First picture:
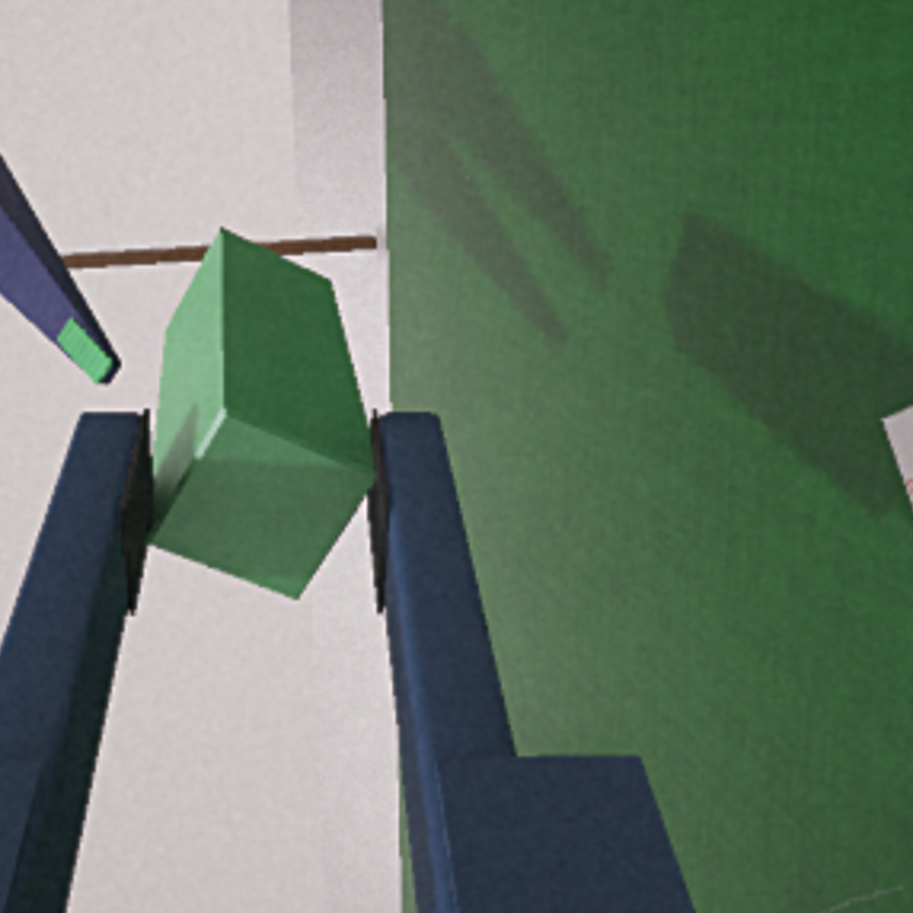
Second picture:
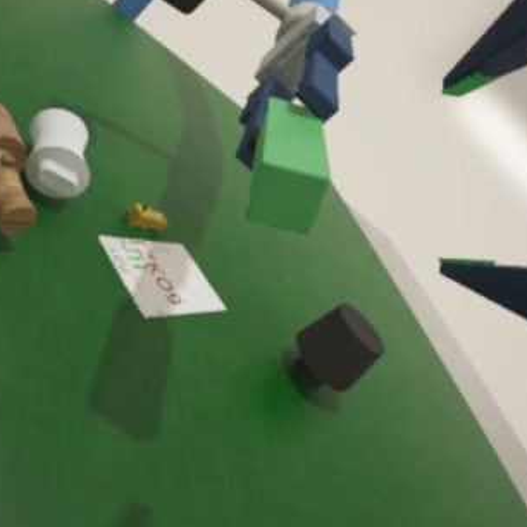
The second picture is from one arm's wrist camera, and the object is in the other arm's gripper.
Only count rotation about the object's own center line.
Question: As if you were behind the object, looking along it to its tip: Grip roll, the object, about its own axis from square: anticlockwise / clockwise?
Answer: Clockwise
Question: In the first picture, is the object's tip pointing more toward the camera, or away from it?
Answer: Away
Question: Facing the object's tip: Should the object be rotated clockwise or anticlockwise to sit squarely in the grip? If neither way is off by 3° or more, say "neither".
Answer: Clockwise
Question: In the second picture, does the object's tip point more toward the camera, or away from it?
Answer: Toward
